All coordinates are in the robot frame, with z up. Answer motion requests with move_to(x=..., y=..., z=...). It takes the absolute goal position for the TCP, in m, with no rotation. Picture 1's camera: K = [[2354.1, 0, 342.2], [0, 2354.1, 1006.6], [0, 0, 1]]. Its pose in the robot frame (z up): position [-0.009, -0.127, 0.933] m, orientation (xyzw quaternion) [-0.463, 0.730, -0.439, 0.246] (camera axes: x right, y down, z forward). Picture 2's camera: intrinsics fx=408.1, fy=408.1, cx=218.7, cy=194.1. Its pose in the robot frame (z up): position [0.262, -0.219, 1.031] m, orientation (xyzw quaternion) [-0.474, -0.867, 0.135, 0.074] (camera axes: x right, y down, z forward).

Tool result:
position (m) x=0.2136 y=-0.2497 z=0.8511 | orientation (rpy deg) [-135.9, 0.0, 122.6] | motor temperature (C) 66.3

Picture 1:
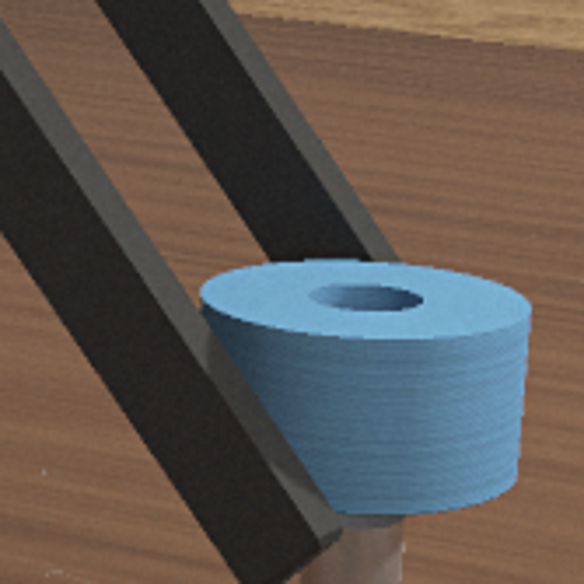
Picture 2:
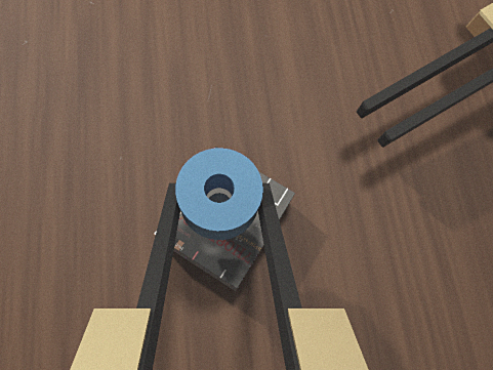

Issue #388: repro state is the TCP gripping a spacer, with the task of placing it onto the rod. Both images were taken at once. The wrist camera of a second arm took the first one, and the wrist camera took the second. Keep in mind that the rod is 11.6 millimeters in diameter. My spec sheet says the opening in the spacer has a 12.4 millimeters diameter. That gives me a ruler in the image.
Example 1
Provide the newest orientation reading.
[-135.9, 0.0, 122.6]
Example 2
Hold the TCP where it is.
move_to(x=0.2136, y=-0.2497, z=0.8511)
